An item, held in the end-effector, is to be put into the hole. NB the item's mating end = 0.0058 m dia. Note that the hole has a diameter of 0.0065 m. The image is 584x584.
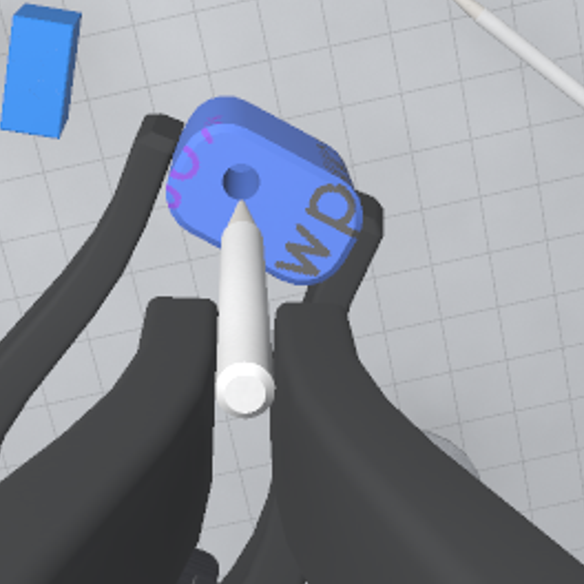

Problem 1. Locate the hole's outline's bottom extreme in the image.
(241, 200)
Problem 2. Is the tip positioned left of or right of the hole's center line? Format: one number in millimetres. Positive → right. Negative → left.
0
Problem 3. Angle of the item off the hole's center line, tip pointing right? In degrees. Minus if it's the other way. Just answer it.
0.0
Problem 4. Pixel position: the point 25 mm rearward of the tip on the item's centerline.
(242, 240)
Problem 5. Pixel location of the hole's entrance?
(241, 182)
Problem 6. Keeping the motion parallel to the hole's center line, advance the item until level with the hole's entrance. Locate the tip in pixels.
(241, 188)
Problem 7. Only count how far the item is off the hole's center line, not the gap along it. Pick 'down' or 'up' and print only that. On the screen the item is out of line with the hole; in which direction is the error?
down
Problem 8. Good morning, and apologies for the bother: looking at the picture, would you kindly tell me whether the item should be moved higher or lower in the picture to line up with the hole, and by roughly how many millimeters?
Higher, by 1 mm
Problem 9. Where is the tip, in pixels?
(241, 203)
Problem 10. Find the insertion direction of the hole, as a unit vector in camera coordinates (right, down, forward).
[-0.01, -0.30, 0.95]
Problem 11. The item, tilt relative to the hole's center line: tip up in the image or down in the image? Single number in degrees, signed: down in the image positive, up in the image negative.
0.1
